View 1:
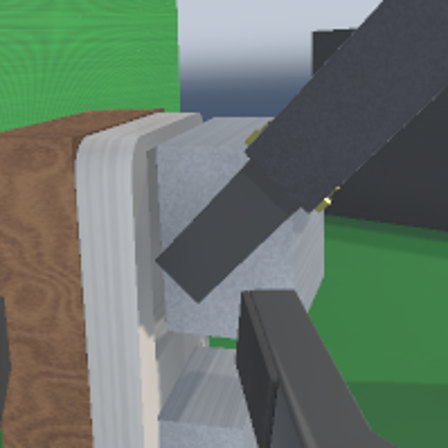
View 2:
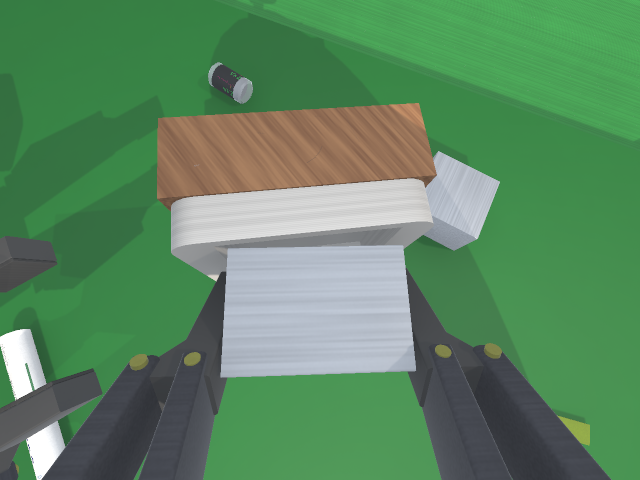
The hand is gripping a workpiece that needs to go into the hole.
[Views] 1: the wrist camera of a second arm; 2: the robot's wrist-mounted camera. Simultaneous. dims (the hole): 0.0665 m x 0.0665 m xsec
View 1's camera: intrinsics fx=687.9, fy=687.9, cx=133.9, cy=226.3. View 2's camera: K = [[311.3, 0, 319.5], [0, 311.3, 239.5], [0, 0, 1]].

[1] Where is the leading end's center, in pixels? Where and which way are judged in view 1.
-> (192, 216)
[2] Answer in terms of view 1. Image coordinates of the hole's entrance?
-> (178, 233)
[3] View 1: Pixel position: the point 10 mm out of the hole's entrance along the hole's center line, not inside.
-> (206, 234)
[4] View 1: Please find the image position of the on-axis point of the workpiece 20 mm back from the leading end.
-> (249, 218)
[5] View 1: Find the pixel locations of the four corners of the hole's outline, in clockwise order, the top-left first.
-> (146, 151), (196, 126), (200, 292), (155, 363)
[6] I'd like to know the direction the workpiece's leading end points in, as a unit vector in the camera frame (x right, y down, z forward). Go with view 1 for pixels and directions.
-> [-0.92, -0.05, 0.40]
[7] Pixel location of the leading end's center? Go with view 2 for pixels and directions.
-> (315, 264)
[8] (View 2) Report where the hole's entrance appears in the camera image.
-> (307, 257)
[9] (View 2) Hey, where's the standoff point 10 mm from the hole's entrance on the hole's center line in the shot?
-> (310, 279)
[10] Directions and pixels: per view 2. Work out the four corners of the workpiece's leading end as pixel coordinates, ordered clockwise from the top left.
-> (227, 248), (403, 244), (370, 274), (256, 277)
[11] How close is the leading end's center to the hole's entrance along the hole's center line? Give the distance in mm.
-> 4.5 mm
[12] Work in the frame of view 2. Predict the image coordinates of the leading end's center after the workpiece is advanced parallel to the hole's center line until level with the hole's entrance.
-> (313, 254)
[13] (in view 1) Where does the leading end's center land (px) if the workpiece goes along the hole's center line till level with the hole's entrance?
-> (179, 215)
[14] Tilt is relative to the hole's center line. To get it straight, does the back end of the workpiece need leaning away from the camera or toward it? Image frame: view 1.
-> Away from the camera
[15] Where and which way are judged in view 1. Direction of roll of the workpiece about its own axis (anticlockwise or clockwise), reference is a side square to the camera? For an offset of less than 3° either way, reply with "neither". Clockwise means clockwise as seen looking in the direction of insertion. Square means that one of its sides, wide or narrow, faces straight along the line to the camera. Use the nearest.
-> Anticlockwise
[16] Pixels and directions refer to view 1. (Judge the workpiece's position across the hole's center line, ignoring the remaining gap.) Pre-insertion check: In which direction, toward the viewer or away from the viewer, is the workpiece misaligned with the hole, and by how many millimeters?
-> Away from the viewer, 1.0 mm
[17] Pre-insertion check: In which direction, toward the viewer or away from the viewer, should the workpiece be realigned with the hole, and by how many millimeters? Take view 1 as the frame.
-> Toward the viewer, 1.0 mm
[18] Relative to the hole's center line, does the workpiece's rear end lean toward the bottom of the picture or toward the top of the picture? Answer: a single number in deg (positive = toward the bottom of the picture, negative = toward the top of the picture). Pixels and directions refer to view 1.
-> 1
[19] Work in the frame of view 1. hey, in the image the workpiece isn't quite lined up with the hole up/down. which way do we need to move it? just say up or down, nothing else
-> down
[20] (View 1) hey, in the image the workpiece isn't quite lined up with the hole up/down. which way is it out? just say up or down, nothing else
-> up
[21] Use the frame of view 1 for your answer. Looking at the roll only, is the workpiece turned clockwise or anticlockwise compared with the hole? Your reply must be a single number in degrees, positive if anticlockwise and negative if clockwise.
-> 3
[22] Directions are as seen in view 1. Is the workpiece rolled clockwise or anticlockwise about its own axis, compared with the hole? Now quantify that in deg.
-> Anticlockwise, 3°
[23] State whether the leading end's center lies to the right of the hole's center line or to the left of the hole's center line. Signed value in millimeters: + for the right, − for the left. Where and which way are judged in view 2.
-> 2.9
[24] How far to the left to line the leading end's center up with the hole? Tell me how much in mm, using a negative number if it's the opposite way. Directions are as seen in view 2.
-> 2.9
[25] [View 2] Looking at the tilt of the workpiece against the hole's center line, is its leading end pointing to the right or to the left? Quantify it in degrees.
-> Right, 6°
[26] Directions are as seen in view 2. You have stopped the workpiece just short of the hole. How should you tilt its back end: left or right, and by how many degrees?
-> Right, 6°
